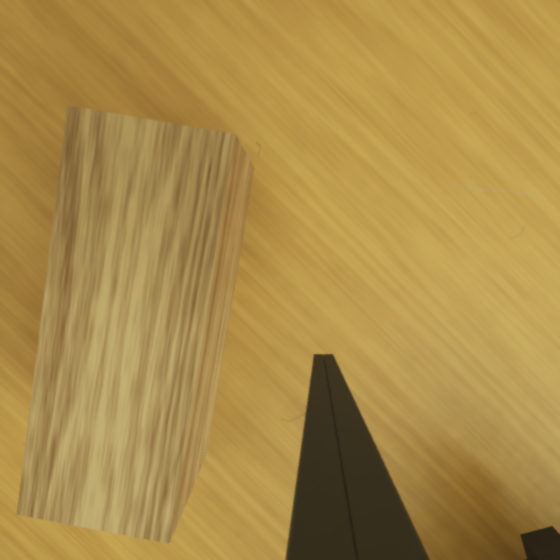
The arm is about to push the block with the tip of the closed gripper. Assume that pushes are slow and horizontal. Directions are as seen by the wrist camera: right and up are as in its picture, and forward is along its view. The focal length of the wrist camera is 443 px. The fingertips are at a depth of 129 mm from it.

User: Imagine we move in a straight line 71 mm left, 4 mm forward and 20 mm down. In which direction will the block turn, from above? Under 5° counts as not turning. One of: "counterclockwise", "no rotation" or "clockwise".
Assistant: clockwise

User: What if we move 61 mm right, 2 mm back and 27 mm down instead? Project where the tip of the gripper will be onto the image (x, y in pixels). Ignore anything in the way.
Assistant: (537, 465)

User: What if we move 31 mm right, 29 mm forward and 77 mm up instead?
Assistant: (402, 138)

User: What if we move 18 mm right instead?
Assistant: (384, 370)

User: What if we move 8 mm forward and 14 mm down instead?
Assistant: (320, 411)

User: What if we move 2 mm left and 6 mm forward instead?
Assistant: (313, 366)

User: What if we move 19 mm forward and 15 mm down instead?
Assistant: (317, 403)
